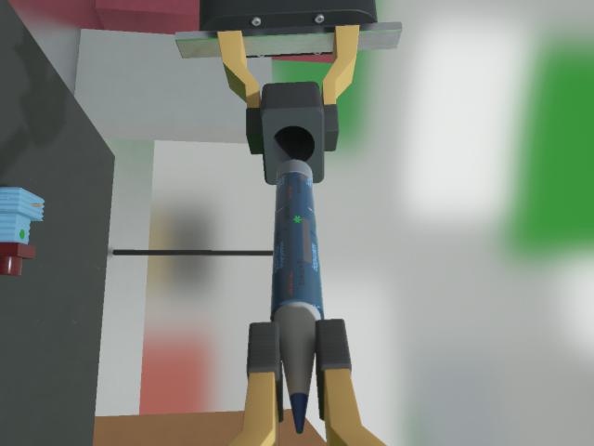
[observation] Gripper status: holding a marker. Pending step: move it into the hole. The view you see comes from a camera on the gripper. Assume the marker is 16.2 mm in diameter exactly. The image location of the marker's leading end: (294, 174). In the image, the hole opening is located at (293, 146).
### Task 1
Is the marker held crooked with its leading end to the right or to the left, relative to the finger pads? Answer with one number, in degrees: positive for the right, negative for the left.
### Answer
1

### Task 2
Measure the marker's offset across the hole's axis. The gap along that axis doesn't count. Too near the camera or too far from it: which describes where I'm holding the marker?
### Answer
Too far from it.

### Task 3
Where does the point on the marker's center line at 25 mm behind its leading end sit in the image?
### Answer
(294, 204)

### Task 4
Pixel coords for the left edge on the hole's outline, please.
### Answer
(271, 147)

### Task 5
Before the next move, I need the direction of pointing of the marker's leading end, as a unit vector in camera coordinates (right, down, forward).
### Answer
[0.00, -0.57, 0.82]

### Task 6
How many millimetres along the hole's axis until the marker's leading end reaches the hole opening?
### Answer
21.0 mm

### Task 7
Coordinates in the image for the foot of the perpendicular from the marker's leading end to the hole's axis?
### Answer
(294, 166)

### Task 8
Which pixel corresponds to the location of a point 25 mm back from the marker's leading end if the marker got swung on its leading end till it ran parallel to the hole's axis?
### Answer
(295, 204)

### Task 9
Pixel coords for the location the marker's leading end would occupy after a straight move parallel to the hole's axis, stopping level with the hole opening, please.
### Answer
(293, 153)
